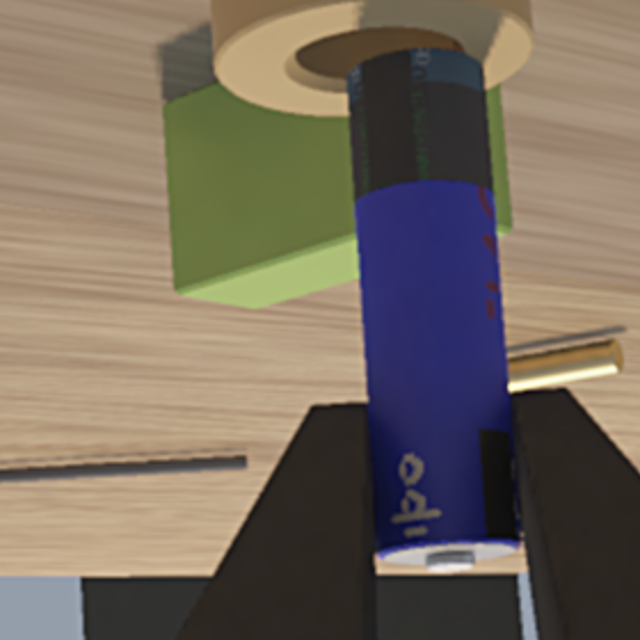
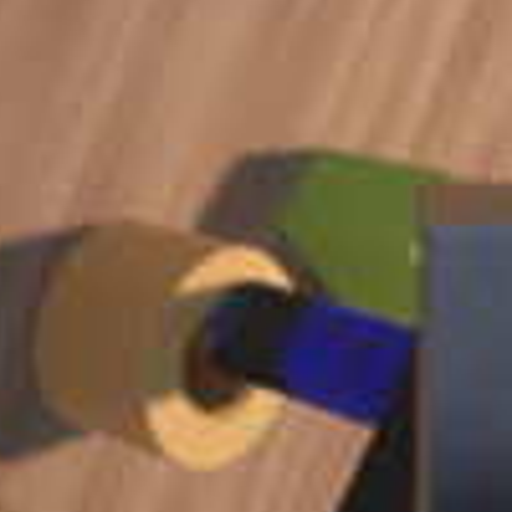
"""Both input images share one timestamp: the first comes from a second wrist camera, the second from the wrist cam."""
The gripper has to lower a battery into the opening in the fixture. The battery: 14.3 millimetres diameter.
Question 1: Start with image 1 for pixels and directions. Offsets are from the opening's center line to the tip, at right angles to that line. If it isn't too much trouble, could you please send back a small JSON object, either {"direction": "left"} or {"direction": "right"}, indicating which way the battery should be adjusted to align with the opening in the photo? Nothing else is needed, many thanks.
{"direction": "left"}
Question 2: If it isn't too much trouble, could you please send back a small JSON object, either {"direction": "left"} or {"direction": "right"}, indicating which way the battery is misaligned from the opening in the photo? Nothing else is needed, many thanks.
{"direction": "right"}
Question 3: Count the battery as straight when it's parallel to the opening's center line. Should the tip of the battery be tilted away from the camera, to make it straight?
No
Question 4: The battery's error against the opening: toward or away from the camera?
Away
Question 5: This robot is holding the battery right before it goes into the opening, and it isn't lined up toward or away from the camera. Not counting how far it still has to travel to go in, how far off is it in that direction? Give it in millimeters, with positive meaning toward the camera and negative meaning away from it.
-3.2 mm
